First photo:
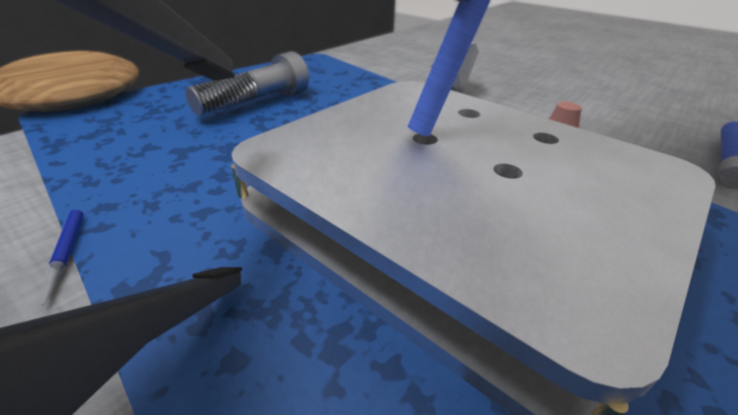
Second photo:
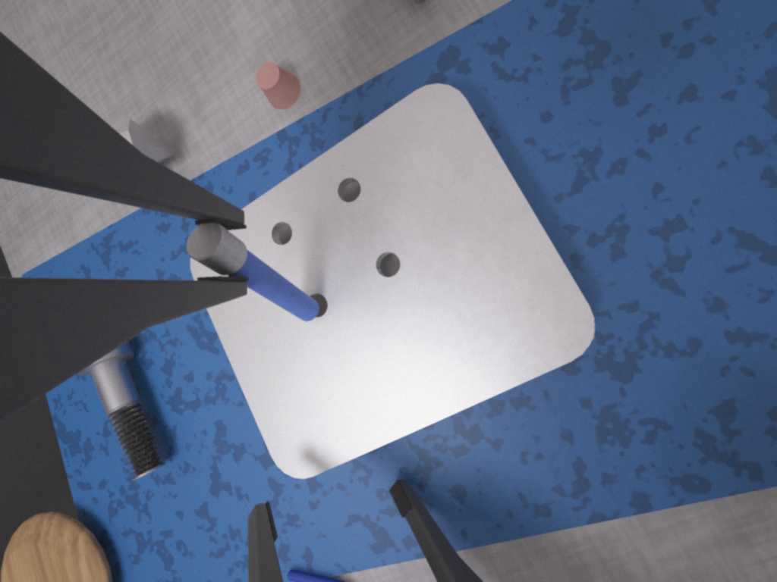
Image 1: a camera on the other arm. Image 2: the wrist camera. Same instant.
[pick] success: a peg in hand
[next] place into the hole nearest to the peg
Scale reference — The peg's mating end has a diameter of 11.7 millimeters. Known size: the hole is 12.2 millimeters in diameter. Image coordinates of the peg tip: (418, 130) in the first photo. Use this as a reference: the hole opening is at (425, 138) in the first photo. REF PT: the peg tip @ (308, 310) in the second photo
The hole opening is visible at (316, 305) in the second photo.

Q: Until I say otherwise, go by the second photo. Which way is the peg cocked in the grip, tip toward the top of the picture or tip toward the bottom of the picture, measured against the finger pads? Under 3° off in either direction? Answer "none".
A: down
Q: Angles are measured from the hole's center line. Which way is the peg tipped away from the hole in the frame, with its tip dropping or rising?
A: dropping
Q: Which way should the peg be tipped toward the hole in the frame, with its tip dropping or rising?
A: rising
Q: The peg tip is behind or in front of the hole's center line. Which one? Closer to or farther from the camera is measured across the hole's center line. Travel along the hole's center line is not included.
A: behind
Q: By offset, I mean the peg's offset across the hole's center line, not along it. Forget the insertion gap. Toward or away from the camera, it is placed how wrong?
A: Too far away from the camera
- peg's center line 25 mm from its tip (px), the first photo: (441, 79)
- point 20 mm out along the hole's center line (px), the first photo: (430, 98)
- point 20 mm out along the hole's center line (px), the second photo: (297, 306)
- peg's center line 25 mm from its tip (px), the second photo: (283, 293)
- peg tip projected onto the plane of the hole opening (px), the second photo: (311, 309)
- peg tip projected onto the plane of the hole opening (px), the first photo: (418, 136)
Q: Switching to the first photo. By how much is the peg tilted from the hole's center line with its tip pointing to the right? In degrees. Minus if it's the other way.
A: -16
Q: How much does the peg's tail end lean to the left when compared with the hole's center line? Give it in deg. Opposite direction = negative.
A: -16
